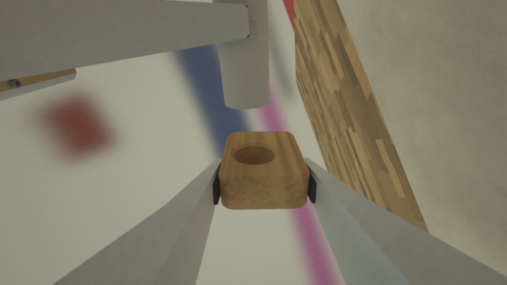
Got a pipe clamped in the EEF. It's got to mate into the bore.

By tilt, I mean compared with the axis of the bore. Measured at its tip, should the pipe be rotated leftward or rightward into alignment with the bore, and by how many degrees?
Leftward, 3°
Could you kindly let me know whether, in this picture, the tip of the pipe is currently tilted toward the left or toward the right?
The tip is tilted toward the right.
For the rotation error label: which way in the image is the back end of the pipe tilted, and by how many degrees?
Left, 3°
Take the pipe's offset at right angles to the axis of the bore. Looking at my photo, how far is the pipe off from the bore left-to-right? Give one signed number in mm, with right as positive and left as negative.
-3 mm
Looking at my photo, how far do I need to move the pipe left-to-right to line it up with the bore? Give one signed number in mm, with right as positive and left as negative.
+3 mm
